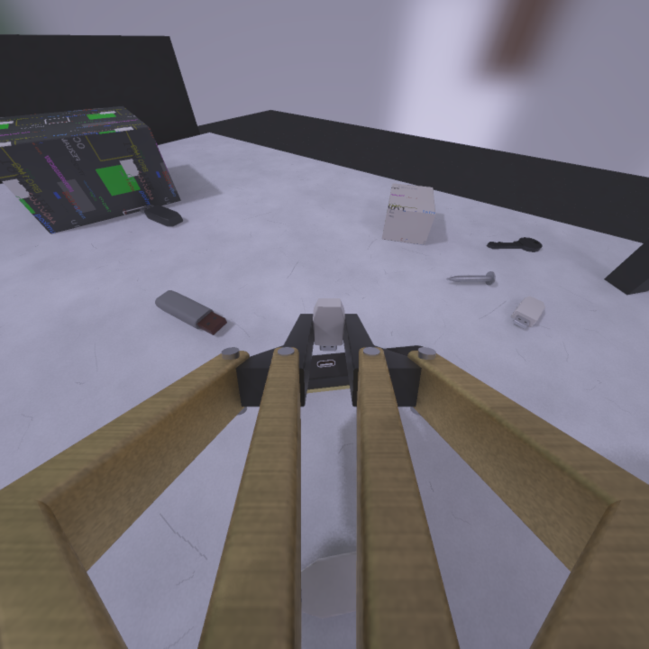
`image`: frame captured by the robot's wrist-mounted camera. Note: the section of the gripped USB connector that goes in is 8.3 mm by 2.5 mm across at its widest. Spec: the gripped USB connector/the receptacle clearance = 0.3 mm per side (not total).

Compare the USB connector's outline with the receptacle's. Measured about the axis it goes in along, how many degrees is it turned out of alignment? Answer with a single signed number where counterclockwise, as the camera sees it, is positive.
-7 degrees
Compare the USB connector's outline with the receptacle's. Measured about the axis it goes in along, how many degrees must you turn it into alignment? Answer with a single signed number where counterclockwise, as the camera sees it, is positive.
+7 degrees
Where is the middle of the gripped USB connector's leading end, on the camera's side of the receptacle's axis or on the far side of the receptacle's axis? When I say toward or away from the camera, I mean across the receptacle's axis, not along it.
Camera's side
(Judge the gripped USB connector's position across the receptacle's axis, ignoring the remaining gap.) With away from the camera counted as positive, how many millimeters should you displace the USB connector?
1.3 mm
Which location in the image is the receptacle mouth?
(326, 363)
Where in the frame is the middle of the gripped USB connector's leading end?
(328, 349)
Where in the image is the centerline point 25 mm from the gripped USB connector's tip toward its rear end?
(329, 311)
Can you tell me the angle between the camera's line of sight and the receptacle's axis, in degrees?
35 degrees
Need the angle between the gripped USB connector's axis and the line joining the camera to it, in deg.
38 degrees
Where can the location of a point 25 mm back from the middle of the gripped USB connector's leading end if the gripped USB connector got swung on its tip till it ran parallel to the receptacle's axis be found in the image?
(328, 310)
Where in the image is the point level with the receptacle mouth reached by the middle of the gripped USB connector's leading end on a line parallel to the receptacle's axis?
(328, 365)
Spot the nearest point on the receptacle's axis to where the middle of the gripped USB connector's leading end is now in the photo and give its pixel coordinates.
(326, 347)
